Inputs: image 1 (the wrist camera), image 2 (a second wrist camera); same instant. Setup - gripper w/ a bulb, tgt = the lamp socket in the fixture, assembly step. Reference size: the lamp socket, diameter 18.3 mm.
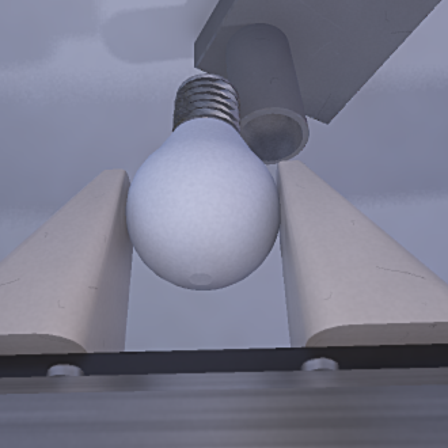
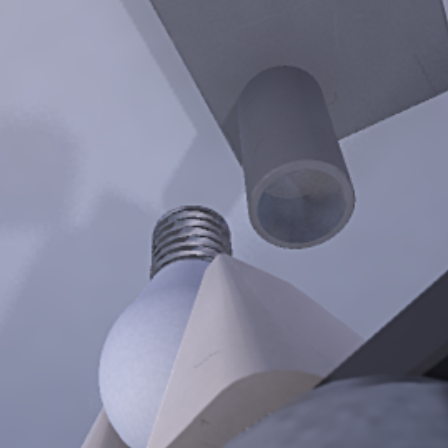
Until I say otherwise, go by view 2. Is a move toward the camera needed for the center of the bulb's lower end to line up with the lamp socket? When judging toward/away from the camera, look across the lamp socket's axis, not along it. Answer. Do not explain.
yes

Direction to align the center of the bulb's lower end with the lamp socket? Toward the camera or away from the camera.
toward

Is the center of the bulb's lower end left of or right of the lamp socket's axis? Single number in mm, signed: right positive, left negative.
-23

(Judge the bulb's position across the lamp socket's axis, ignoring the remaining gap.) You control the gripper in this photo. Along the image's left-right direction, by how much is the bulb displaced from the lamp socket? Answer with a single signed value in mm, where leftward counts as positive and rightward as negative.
+23 mm
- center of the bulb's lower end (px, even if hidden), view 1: [207, 97]
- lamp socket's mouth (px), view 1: [270, 138]
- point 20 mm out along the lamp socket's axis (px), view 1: [278, 191]
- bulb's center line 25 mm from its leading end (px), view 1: [204, 169]
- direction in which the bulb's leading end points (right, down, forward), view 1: [0.03, -0.74, 0.67]
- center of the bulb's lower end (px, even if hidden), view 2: [191, 234]
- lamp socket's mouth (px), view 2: [301, 208]
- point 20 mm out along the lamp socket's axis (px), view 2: [315, 271]
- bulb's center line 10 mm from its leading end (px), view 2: [192, 267]
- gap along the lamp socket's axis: 1 mm
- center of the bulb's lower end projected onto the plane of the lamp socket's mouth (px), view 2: [191, 233]
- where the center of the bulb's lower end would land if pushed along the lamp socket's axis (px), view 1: [207, 96]

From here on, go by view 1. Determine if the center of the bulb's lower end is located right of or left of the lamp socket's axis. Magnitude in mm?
left, 16 mm

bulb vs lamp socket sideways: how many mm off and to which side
16 mm, left
